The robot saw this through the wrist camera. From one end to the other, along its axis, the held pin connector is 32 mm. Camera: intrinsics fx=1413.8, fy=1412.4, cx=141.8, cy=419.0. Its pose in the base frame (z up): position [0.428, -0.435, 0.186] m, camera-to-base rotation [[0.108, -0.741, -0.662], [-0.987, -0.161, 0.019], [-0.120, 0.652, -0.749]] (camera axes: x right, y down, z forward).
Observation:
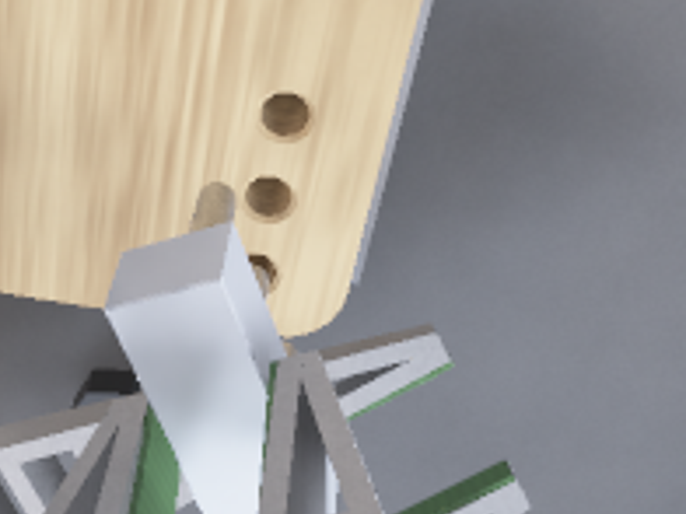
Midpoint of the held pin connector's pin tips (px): (250, 280)
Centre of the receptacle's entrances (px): (268, 199)
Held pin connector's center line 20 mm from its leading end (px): (234, 371)
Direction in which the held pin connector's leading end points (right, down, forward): [0.15, -0.60, 0.79]
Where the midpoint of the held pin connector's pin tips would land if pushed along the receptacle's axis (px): (255, 235)
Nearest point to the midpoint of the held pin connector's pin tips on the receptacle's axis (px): (263, 243)
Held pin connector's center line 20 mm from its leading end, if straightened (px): (239, 380)
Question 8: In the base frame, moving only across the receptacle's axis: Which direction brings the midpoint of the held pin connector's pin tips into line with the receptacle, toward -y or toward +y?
-y
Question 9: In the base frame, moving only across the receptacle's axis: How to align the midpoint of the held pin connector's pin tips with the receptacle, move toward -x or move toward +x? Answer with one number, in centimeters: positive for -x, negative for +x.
-0.58
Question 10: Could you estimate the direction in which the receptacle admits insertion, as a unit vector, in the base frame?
[0.00, 0.00, -1.00]
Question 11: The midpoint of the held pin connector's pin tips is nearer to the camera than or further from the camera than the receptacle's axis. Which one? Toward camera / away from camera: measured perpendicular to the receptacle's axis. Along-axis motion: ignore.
Further
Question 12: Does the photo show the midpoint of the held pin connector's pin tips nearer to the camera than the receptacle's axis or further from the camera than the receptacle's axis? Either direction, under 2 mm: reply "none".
Further
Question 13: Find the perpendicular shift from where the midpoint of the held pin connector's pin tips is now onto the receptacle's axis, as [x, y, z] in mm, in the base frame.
[5.8, -0.8, 0.0]
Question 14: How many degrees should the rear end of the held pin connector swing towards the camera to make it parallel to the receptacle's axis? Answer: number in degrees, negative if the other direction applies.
-4
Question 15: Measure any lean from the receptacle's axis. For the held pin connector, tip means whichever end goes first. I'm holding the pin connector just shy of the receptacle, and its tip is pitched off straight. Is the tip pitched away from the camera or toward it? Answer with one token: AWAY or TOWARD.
AWAY
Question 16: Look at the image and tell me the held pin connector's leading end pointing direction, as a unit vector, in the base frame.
[-0.06, -0.04, -1.00]
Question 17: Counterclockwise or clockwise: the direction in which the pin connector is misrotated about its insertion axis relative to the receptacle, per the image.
counterclockwise
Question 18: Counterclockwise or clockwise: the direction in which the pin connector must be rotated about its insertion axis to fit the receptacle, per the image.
clockwise
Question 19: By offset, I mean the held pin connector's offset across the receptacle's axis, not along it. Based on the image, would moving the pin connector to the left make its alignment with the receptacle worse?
Yes
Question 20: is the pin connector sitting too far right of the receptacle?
no
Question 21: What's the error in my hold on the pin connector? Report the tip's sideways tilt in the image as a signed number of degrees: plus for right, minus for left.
2°
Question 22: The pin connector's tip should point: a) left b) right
a
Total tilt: 4°
